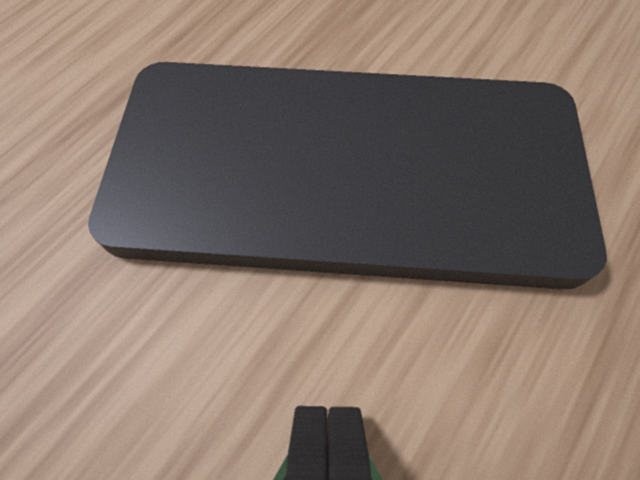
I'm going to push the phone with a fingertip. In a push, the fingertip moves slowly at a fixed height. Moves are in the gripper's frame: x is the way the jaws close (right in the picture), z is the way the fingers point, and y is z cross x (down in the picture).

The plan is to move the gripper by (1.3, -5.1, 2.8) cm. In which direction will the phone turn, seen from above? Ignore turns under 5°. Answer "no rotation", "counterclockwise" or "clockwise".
counterclockwise

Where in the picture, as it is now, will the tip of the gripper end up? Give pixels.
(374, 209)

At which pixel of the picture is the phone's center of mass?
(346, 165)
